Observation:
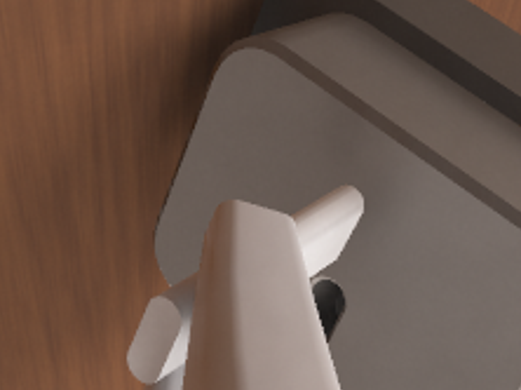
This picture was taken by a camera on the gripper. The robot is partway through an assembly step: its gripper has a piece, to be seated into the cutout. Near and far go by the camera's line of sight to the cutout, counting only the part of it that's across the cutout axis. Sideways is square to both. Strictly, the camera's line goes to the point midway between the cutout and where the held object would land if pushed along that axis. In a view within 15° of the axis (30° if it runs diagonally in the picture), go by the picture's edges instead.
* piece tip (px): (336, 224)
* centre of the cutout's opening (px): (315, 318)
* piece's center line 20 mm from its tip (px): (226, 294)
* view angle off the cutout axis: 39°
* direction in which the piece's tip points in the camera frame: [0.57, -0.40, 0.71]
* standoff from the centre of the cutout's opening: 5 mm
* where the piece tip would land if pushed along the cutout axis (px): (359, 212)

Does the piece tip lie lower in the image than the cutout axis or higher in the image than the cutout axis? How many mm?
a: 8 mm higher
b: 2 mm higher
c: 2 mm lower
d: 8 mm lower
a

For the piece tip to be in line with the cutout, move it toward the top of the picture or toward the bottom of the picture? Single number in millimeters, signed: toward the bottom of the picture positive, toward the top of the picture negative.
8

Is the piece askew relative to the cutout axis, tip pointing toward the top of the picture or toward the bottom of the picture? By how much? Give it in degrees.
2° up

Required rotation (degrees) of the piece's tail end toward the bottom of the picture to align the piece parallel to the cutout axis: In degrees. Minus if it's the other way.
-2

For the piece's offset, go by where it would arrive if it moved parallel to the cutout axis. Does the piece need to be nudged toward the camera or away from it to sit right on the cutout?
Away from it

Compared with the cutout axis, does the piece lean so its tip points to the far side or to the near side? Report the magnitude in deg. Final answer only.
2° to the near side

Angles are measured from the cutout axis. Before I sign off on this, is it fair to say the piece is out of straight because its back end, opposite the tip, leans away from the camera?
Yes

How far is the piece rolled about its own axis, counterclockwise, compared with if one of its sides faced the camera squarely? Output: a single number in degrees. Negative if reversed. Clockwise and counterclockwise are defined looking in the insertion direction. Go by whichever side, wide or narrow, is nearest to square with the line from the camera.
24
